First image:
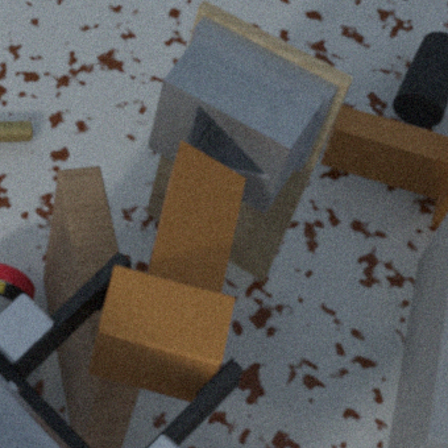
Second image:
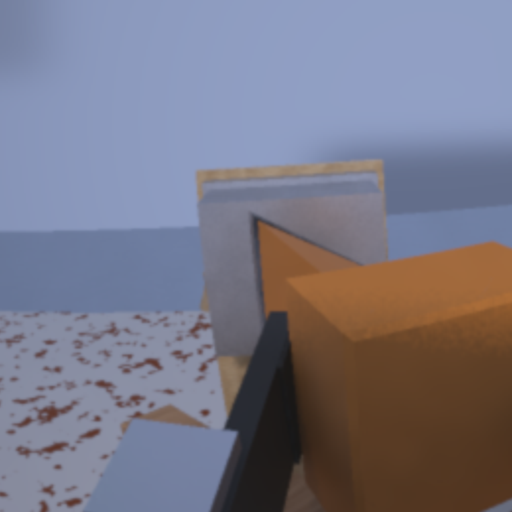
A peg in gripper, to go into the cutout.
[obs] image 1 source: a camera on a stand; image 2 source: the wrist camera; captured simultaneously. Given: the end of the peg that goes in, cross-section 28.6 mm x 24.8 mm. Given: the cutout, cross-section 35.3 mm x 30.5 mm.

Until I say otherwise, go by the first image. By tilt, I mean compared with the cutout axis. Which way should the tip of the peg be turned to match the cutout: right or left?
Right
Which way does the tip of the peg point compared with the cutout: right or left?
Left
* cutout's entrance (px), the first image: (215, 148)
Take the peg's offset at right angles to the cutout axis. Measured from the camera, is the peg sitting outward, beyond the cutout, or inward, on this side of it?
Inward
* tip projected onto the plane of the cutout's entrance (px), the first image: (217, 139)
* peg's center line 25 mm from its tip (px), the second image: (333, 308)
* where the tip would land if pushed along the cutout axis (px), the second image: (294, 258)
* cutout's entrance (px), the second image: (296, 277)
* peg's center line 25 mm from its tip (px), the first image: (184, 228)
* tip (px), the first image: (198, 166)
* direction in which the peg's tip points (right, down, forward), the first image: [0.28, -0.82, 0.50]
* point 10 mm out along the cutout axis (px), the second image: (296, 289)
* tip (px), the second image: (294, 273)
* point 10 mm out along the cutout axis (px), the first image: (201, 167)
